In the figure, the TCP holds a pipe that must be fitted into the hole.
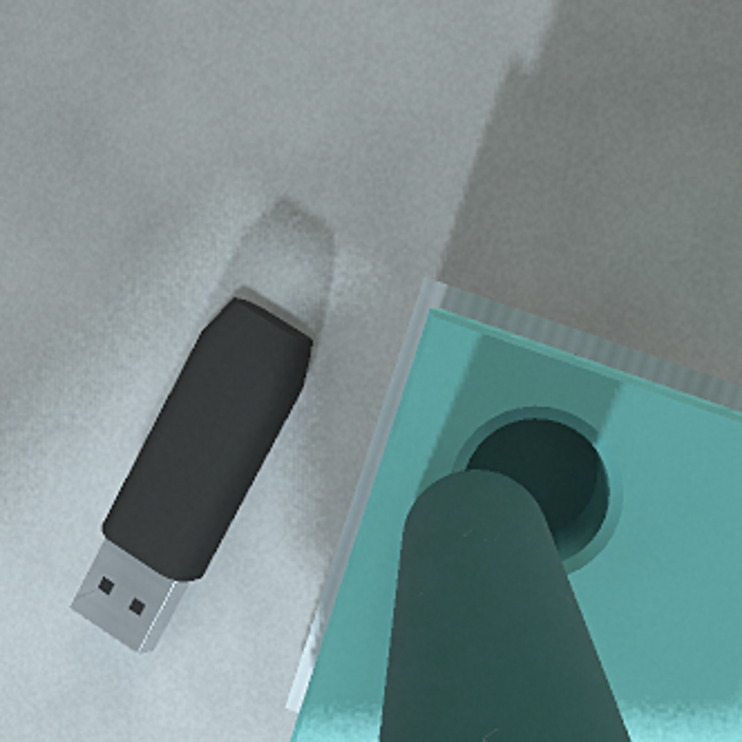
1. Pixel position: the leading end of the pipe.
(475, 542)
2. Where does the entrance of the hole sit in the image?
(536, 494)
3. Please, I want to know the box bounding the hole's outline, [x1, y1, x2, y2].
[461, 419, 610, 568]
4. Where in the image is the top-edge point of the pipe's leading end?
(475, 469)
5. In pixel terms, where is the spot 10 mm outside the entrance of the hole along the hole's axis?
(537, 505)
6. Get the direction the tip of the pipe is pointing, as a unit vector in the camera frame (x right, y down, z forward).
[-0.04, -0.23, 0.97]
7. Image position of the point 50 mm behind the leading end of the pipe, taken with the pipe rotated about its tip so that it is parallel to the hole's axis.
(464, 635)
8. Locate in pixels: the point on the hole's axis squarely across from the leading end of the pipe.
(536, 496)
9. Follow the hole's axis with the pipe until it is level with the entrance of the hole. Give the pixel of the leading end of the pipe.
(475, 540)
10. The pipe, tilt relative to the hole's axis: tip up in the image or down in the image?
up
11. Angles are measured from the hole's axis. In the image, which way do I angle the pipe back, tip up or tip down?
Tip down
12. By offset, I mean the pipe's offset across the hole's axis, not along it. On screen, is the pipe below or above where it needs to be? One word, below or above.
below
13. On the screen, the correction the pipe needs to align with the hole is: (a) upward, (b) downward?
(a) upward
